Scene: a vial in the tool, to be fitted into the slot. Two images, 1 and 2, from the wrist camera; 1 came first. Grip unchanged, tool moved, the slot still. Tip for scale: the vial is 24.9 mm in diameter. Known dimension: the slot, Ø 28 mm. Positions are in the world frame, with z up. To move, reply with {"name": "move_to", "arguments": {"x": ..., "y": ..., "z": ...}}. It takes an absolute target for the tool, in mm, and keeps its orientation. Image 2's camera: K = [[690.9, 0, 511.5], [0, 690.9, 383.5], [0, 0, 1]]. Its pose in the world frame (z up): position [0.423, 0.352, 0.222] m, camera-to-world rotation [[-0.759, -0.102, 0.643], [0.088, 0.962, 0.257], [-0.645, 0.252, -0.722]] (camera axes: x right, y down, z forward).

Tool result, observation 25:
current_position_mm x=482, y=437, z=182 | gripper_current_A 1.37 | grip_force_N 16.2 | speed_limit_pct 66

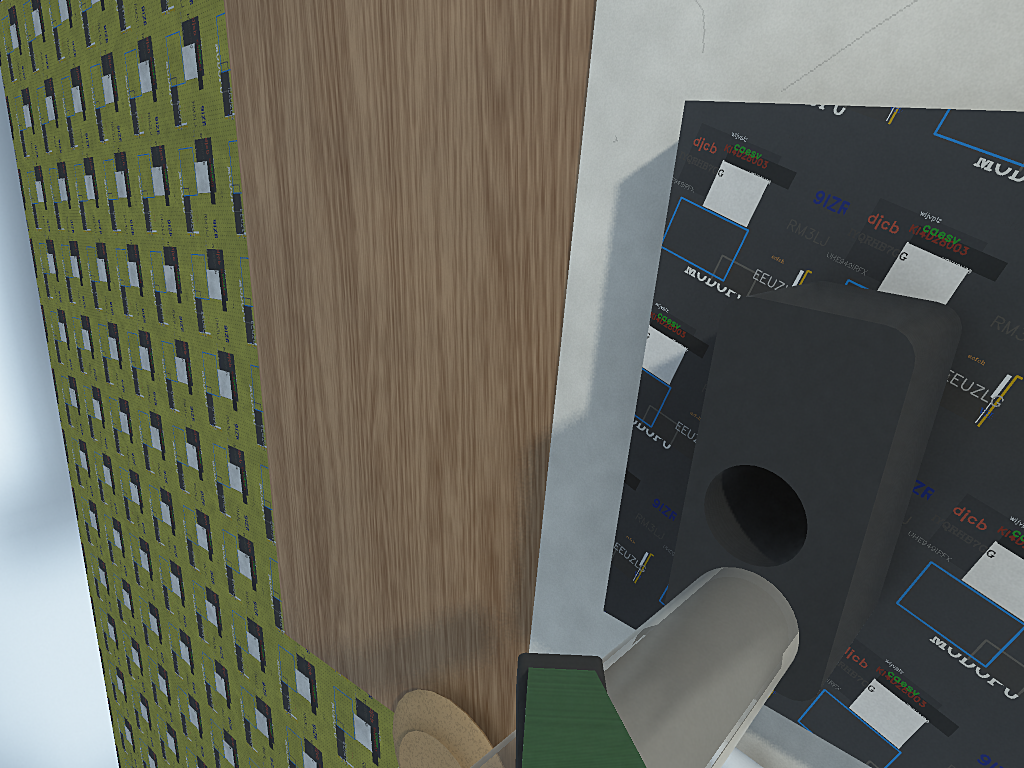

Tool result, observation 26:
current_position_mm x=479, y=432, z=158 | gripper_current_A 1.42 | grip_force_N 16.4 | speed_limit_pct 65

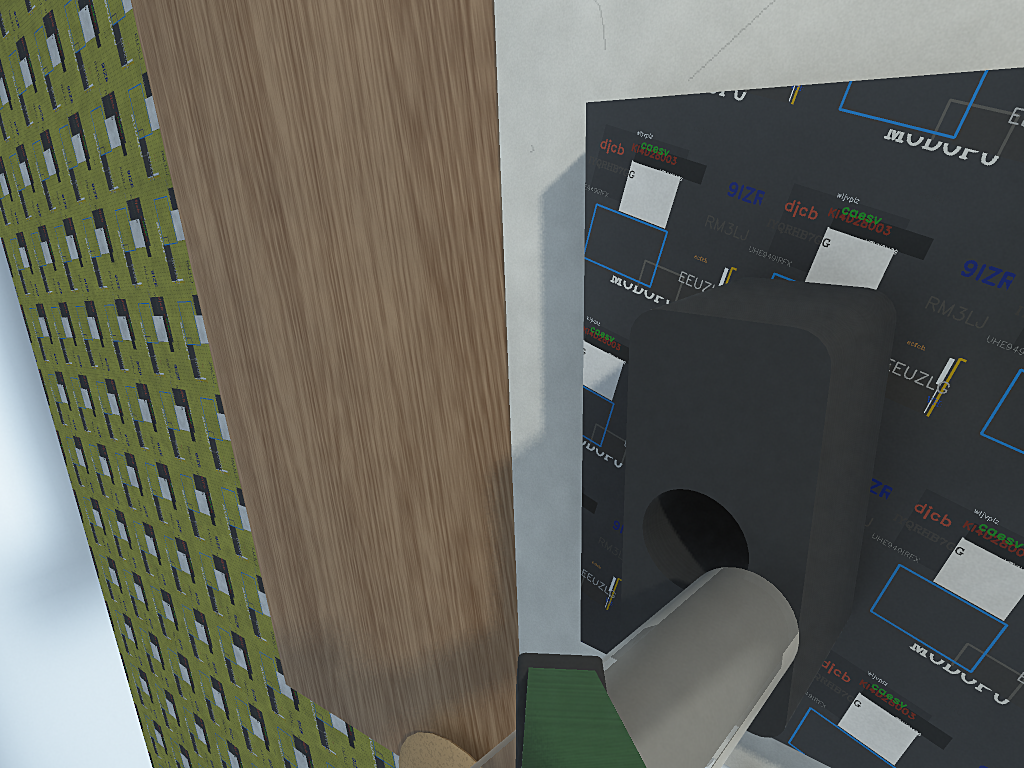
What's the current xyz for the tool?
x=479, y=432, z=158
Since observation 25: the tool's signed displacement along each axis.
x=-3, y=-5, z=-24
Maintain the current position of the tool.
{"name": "move_to", "arguments": {"x": 479, "y": 432, "z": 158}}
